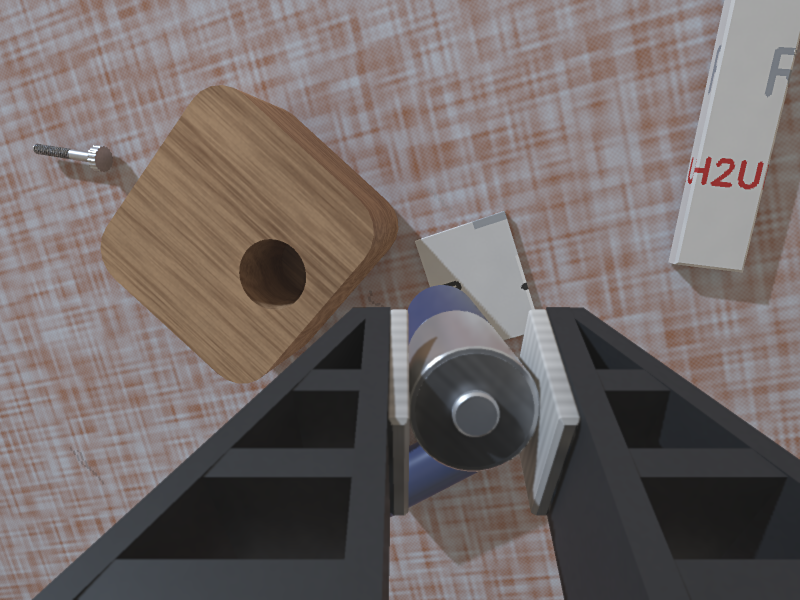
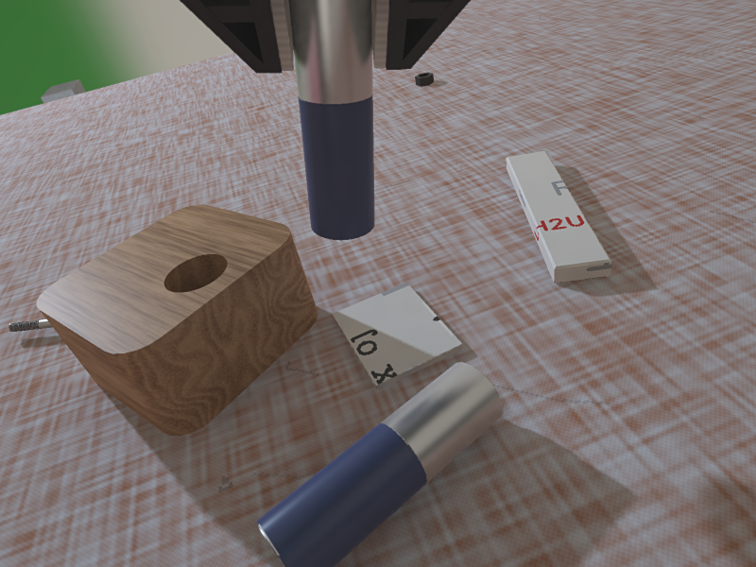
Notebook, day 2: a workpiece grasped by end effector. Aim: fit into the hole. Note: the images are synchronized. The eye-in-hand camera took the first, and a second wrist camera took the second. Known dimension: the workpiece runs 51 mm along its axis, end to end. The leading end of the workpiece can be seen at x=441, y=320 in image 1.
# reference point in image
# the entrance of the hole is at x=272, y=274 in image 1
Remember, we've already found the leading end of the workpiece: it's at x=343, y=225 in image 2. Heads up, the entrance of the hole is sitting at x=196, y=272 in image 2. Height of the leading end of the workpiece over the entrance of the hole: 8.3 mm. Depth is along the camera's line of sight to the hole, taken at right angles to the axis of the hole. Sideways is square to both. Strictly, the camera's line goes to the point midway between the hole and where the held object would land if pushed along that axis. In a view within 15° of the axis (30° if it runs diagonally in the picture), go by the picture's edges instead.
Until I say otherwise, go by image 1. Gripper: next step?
Swing the workpiece's tail end 10 deg to the left, pivoting on its tip. Shift the workpiece 39.2 mm to the left and 7.1 mm toward the top of the picture. Then guide it straight in.
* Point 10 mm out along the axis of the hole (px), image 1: x=252, y=281
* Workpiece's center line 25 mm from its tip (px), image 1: x=453, y=352
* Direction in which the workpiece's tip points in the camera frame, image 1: [0.00, -0.17, 0.99]
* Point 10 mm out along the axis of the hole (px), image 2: x=179, y=238
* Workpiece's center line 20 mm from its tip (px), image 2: x=338, y=137
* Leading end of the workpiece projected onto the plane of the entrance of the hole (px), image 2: x=351, y=255
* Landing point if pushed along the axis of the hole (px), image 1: x=445, y=312
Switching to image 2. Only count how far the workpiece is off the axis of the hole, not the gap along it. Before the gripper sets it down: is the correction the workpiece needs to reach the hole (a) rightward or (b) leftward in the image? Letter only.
b
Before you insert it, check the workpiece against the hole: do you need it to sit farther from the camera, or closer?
Farther
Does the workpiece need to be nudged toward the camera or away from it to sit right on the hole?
Away from it
